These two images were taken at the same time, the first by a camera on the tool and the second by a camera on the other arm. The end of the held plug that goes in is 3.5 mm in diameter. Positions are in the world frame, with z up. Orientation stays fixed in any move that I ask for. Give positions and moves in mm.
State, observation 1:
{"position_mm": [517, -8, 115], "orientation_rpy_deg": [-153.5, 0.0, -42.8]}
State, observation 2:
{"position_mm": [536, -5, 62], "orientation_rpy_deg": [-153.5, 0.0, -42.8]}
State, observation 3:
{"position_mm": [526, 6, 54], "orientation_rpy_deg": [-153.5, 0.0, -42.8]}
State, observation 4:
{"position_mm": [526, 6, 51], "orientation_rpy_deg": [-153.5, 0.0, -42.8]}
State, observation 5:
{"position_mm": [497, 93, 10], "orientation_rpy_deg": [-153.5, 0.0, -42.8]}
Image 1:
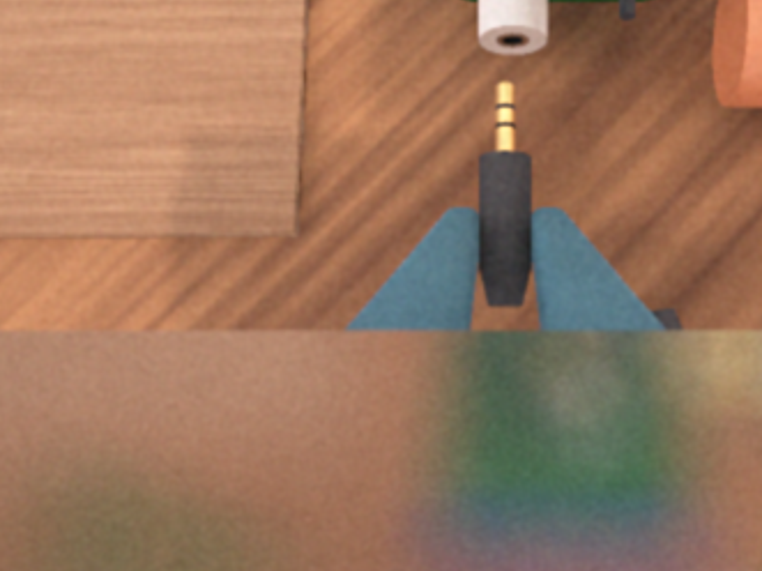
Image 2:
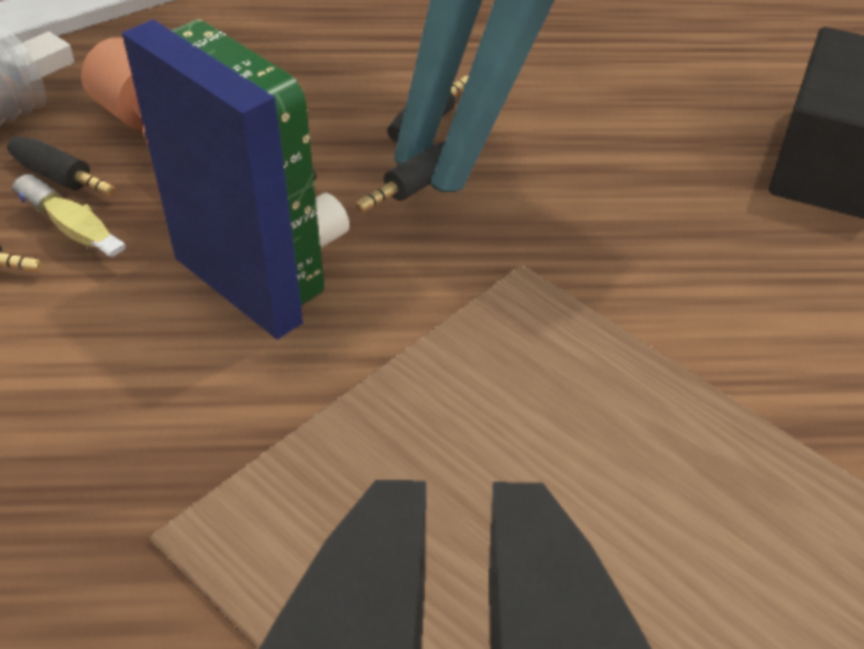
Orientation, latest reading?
[-153.5, 0.0, -42.8]
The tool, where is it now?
[497, 93, 10]
